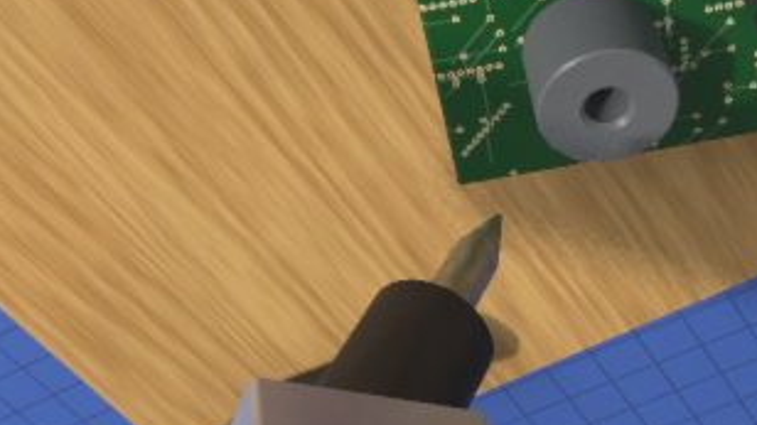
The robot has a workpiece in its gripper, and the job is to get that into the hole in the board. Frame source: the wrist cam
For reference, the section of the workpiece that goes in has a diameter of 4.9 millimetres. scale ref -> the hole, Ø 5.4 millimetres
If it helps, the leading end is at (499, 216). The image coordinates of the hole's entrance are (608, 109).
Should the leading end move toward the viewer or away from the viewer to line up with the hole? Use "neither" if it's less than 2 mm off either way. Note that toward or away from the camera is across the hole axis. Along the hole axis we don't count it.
away
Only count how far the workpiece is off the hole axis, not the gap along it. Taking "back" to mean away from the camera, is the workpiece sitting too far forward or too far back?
too far forward
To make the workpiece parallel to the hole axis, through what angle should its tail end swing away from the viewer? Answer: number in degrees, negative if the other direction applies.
12
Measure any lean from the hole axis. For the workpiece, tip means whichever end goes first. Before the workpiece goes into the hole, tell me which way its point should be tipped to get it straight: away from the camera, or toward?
Toward
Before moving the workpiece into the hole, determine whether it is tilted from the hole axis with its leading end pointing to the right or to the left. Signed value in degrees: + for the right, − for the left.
24
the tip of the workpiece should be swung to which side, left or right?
left
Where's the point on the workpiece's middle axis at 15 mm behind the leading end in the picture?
(447, 304)
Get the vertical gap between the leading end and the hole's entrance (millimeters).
23.3
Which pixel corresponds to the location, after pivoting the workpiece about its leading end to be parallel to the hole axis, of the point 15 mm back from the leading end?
(518, 323)
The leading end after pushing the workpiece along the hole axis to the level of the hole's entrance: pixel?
(475, 82)
